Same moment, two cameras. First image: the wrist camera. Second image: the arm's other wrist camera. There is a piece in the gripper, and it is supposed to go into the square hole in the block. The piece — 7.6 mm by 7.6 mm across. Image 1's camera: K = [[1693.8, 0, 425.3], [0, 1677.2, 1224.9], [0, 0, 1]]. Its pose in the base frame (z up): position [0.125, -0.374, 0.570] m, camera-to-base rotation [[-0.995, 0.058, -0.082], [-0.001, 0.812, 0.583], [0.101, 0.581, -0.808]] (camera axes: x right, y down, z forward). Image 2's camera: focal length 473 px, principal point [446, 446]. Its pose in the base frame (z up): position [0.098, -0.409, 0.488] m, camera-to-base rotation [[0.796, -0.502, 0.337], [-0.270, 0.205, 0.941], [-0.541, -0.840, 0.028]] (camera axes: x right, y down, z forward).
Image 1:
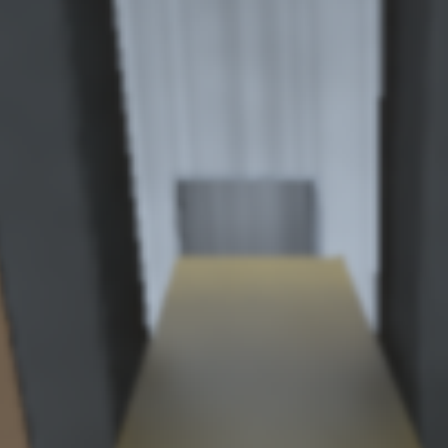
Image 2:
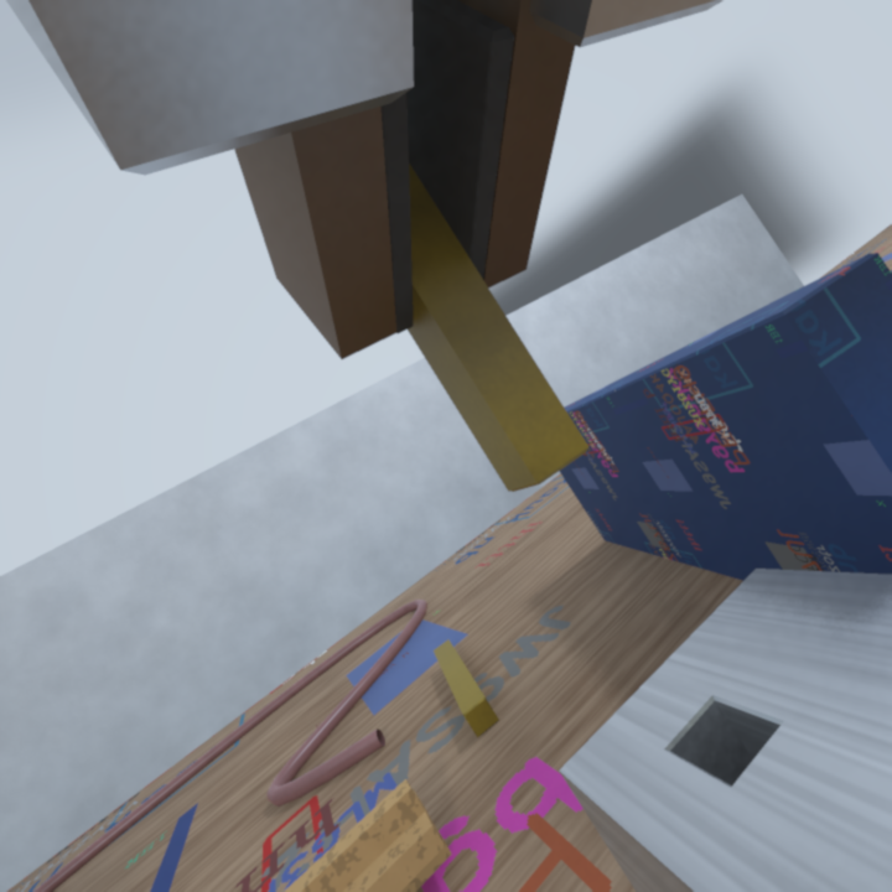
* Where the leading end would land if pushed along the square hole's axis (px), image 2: [719, 735]
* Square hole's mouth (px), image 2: [720, 735]
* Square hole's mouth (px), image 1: [250, 259]
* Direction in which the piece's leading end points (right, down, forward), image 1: [-0.08, -0.58, 0.81]
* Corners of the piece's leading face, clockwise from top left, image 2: [509, 493], [556, 461], [590, 449], [538, 485]
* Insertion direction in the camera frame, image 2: [0.54, 0.84, -0.03]
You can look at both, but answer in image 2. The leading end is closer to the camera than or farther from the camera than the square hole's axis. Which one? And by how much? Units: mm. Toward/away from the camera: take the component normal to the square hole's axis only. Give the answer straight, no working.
Farther, 0.1 mm
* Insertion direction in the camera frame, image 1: [-0.10, -0.58, 0.81]
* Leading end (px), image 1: [264, 346]
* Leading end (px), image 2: [548, 472]
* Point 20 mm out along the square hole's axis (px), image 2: [621, 582]
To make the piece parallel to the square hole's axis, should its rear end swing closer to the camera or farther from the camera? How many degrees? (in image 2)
0 degrees
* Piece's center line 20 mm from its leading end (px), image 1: [267, 429]
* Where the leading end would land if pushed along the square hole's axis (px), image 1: [251, 261]
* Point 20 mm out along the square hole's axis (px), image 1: [256, 301]
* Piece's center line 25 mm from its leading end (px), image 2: [432, 287]
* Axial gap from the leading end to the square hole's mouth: 34.7 mm
